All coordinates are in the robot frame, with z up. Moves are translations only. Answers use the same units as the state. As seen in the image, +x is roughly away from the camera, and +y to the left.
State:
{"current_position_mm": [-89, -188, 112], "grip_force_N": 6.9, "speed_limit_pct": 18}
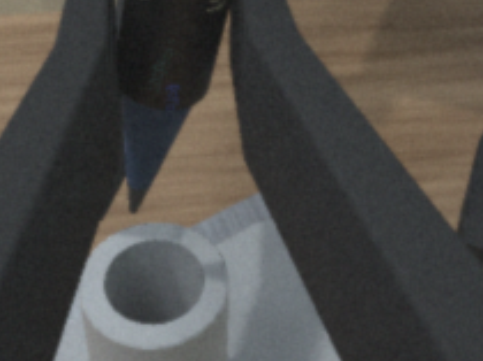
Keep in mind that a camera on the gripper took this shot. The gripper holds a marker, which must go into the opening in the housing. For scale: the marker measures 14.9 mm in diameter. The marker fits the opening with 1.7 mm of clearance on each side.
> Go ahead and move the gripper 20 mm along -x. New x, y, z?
[-109, -188, 112]
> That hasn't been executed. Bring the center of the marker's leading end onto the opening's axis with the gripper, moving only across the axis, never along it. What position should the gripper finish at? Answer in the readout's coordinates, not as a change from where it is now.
[-91, -191, 112]
